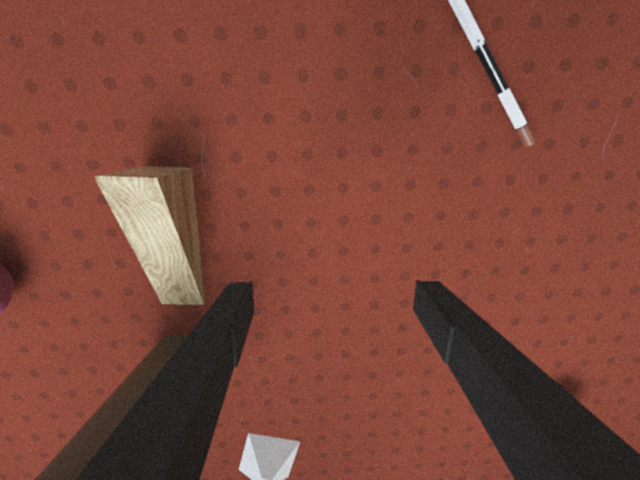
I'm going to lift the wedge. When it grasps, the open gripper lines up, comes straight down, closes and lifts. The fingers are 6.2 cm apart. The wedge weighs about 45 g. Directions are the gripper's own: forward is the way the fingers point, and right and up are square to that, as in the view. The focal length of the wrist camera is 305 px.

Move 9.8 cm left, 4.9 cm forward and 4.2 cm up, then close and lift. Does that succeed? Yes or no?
No
